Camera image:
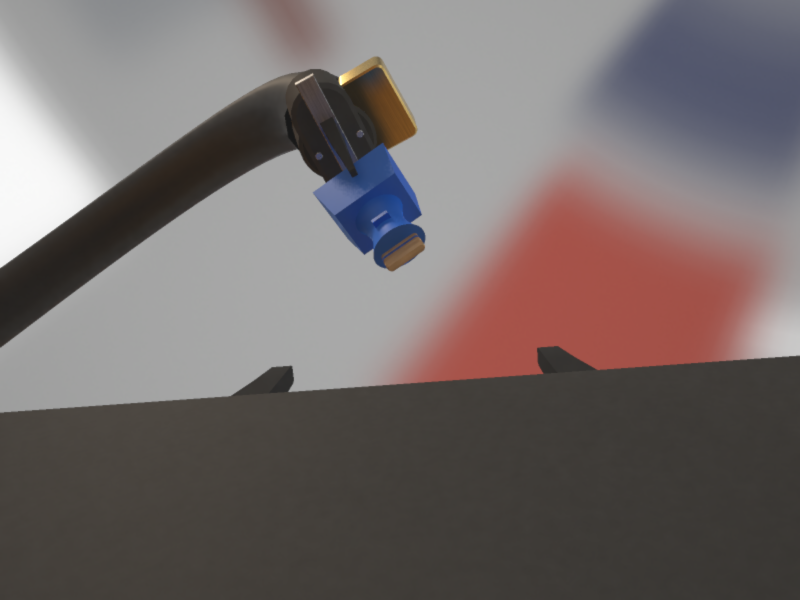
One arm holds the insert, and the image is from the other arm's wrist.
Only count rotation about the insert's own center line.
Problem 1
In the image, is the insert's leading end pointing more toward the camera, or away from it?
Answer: Toward
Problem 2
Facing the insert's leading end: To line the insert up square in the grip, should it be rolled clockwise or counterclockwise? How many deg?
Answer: Clockwise, 6°
